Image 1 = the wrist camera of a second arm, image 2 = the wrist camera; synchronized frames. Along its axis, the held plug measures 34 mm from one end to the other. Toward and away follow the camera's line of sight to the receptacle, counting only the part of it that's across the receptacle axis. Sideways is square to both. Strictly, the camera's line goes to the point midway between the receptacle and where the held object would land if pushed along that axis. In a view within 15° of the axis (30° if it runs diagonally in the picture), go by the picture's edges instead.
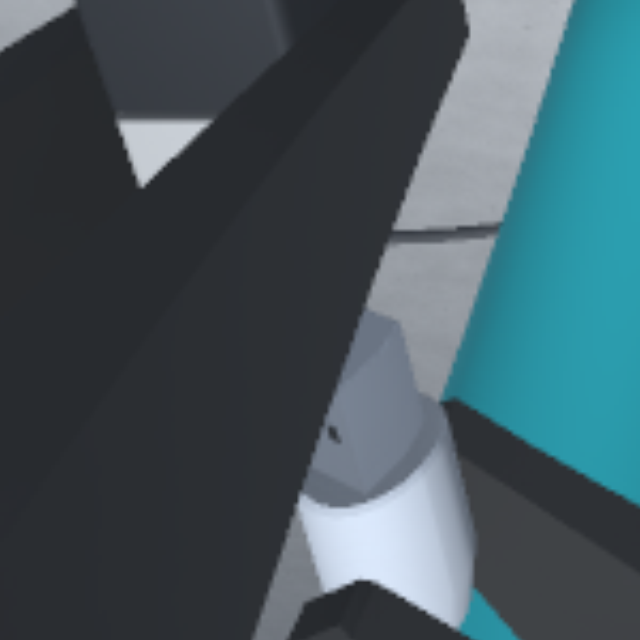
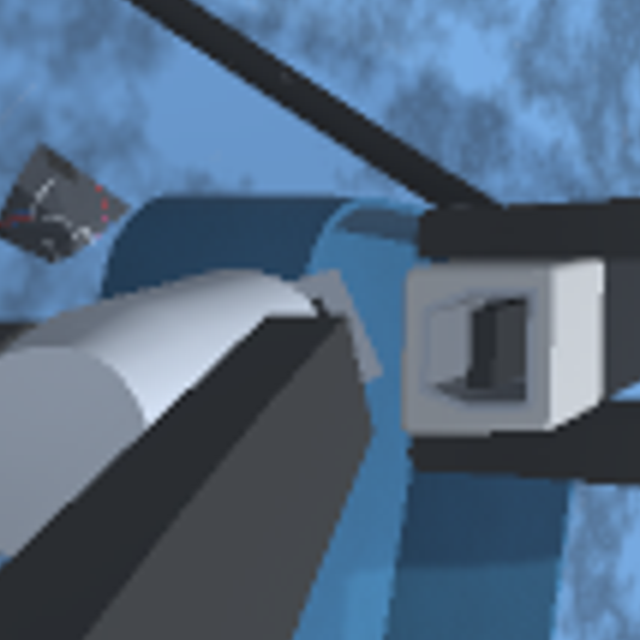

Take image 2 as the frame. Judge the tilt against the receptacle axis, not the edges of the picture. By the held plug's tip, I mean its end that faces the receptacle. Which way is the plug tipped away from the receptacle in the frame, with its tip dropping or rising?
rising
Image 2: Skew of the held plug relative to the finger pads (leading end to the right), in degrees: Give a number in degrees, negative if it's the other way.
-4
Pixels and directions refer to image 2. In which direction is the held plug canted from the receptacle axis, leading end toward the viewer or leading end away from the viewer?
away
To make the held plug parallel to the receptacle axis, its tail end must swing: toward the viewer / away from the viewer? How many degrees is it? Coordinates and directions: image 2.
away, 3°
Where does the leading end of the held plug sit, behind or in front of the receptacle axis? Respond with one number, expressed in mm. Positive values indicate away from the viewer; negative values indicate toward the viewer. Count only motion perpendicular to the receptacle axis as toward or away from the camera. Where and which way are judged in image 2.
3.1
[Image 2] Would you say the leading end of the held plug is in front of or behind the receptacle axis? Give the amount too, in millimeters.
behind, 3.1 mm
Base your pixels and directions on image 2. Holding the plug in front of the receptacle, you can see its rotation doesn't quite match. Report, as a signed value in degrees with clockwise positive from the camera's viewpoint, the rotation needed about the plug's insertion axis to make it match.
+24 degrees
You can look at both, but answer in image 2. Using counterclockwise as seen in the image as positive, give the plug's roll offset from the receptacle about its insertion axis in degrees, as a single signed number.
24
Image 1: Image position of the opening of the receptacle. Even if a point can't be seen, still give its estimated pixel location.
[300, 194]
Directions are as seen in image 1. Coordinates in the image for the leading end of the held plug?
[342, 342]
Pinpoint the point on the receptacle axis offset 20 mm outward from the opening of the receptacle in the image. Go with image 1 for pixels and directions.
[351, 375]
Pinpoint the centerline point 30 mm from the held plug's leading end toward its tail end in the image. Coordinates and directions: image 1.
[408, 585]
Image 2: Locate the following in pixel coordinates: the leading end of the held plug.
[311, 342]
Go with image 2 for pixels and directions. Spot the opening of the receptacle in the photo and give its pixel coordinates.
[478, 349]
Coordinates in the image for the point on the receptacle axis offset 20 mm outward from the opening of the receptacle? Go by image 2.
[375, 382]
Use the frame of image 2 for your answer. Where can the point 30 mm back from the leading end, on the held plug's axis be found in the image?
[82, 436]
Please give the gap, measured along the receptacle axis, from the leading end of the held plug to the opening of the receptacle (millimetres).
21.2 mm
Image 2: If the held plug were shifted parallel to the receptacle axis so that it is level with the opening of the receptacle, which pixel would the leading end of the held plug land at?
[430, 313]
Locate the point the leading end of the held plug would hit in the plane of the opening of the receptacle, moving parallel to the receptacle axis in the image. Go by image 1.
[289, 155]
